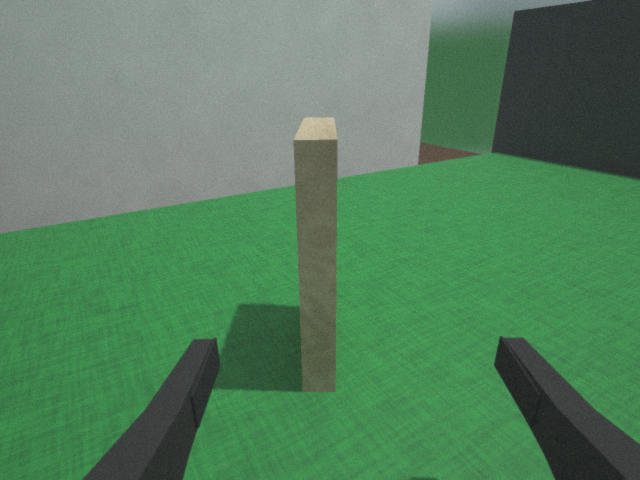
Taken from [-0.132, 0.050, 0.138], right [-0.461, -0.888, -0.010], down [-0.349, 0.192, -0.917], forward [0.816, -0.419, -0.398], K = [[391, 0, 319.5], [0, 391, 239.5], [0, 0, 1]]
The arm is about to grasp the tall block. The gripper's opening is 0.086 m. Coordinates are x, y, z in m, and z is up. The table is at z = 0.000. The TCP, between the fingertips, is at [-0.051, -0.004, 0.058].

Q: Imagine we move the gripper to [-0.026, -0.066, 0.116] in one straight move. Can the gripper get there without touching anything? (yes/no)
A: no

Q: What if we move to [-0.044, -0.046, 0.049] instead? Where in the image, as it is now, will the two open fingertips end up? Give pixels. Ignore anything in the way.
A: [325, 326] and [553, 325]

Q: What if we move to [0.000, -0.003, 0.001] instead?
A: [203, 386] and [385, 386]

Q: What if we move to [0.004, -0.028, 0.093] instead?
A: [231, 189] and [439, 187]

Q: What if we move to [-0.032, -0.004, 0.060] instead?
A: [204, 314] and [452, 313]
